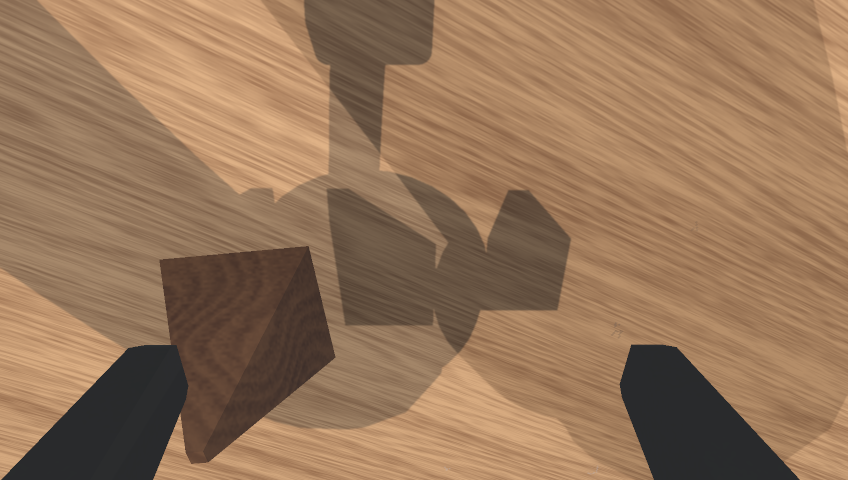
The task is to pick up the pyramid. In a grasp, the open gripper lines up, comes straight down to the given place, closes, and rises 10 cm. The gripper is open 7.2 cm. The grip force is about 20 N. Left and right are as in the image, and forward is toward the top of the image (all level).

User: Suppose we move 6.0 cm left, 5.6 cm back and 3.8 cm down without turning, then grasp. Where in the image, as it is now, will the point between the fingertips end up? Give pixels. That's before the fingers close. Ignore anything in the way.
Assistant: (193, 418)

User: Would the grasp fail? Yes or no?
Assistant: No
